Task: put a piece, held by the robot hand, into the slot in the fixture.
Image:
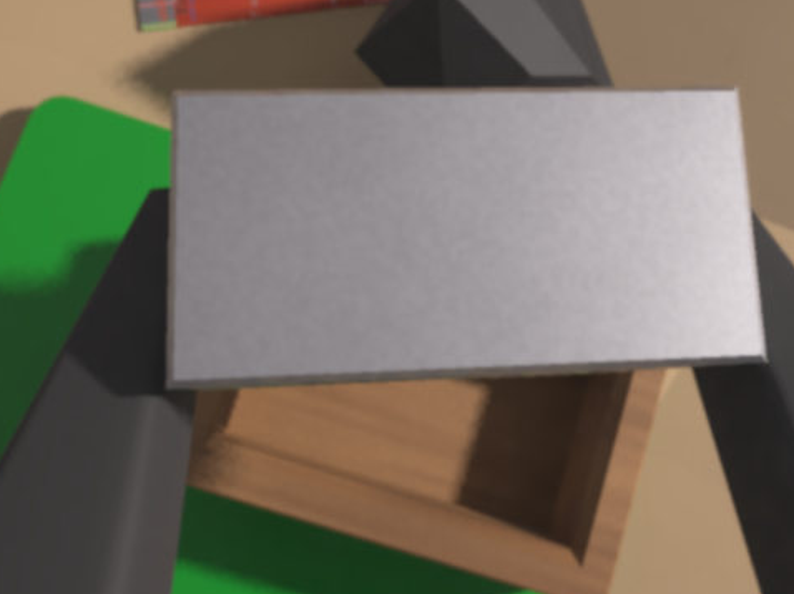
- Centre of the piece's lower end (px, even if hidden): [430, 273]
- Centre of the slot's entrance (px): [426, 403]
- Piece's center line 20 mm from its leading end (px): [448, 253]
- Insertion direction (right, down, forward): [-0.14, 0.20, 0.97]
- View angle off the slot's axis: 6 deg
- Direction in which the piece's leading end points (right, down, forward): [-0.13, 0.22, 0.97]
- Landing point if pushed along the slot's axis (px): [410, 289]
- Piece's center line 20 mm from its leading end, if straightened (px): [451, 258]
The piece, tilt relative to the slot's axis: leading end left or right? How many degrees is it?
1 deg right
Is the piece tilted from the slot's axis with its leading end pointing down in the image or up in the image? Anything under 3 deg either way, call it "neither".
neither
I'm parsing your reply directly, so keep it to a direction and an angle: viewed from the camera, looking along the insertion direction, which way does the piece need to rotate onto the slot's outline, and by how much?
clockwise 20°
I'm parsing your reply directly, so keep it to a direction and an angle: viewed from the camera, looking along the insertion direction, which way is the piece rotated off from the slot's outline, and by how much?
counterclockwise 20°
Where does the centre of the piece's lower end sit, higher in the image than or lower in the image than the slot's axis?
Higher
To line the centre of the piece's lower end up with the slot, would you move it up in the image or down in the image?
Down
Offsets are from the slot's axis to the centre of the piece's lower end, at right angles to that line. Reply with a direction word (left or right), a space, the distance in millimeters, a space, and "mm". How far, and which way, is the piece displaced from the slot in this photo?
left 2.7 mm
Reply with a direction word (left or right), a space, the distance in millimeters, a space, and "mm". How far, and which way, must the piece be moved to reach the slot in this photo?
right 2.7 mm
